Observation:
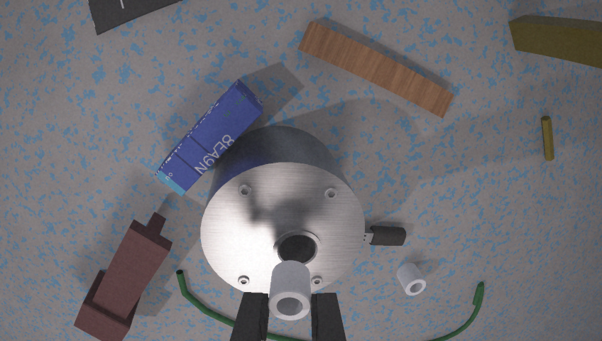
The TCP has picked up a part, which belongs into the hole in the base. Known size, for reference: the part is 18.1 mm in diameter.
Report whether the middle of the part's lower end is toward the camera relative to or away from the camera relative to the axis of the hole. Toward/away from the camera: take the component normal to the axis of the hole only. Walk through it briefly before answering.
Leading end at (290, 275), hole at (297, 251)
Gap along the axis ≈ 13.5 mm
Pushed straight in, it lands at (288, 257)
Its miss has a component of 5.2 px away from the camera
Scale that way ≈ 1.56 px/mm
Offset = 5.2 / 1.56 = 3.3 mm
Answer: away

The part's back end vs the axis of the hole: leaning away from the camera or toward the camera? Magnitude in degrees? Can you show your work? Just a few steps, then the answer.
If it were straight, the part would be seen about 42° from end-on
It's seen about 39° from end-on
Its back end leans 42 - 39 = 3° toward the camera, so its leading end points away from the camera
Answer: 3° toward

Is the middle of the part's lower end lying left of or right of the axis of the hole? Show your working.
Leading end at (290, 275), hole at (297, 251)
Gap along the axis ≈ 13.5 mm
Pushed straight in, it lands at (288, 257)
Its miss has a component of 10.4 px left
Scale that way ≈ 2.01 px/mm
Offset = 10.4 / 2.01 = 5.2 mm
Answer: left

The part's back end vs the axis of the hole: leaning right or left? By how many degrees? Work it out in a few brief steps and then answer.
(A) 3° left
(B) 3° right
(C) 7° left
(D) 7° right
Leading end at (290, 275)
20 mm back along its center line: (289, 305)
If it were straight, that would be at (295, 306)
The difference has a component of 5.6 px left
At about 2.39 px/mm, that's 5.6 / 2.39 = 2.3 mm
Its back end leans asin(2.3 / 20) = 7° that way, so its leading end points right
Answer: C
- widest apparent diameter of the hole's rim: 37 px
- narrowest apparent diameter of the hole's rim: 29 px
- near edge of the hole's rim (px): (295, 236)
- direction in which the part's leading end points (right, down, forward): [0.00, -0.35, 0.94]
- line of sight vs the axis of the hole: 38°
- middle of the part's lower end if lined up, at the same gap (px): (301, 268)
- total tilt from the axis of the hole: 8°
